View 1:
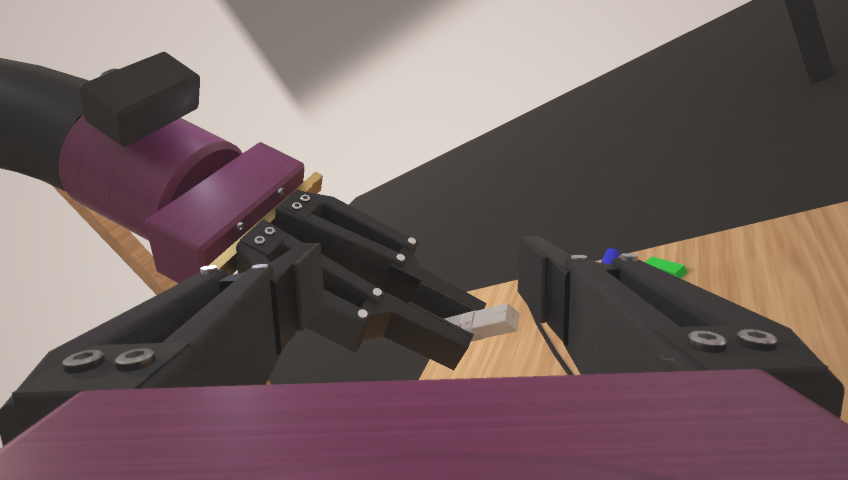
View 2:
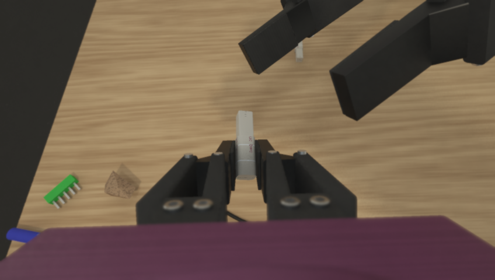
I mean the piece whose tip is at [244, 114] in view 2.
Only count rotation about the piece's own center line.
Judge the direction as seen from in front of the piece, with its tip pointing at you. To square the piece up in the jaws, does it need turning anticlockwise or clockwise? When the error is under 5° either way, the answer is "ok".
clockwise

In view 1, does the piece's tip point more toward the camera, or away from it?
toward

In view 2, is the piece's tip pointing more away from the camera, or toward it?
away
